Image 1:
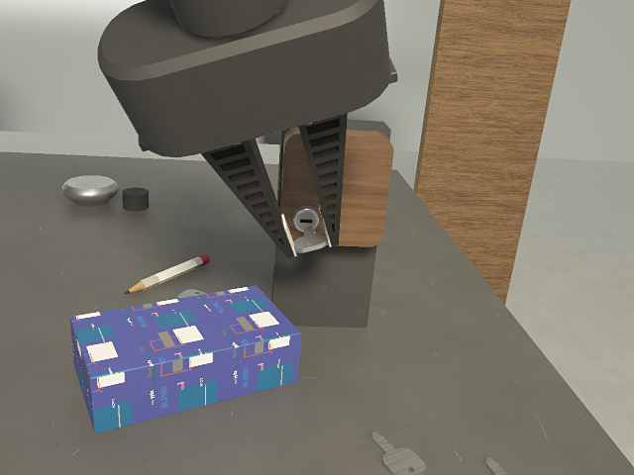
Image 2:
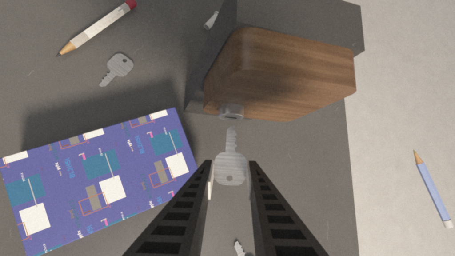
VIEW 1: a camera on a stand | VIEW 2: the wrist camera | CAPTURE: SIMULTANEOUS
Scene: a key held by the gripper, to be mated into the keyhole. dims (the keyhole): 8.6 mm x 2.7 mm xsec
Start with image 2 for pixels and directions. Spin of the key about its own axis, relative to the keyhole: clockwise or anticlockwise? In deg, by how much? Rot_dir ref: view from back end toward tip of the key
Anticlockwise, 19°
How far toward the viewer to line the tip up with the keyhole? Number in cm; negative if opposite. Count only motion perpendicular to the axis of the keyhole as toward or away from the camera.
+0.28
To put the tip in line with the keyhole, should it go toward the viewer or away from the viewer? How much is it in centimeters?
Toward, 0.28 cm
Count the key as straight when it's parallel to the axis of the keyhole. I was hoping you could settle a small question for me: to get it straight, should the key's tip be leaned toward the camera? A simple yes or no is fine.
Yes
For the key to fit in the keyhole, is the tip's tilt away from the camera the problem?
Yes
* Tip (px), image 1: (309, 227)
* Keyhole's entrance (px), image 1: (306, 221)
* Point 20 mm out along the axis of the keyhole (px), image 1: (308, 231)
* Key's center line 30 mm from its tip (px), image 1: (310, 243)
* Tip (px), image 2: (233, 126)
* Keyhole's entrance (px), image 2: (231, 117)
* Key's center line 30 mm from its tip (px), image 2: (230, 170)
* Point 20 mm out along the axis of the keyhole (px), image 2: (230, 146)
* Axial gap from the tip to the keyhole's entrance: 0.54 cm
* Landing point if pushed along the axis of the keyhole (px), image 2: (233, 118)
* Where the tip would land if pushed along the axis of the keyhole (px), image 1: (309, 224)
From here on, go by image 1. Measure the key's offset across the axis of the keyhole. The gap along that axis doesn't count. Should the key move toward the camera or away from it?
toward
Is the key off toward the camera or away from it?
away
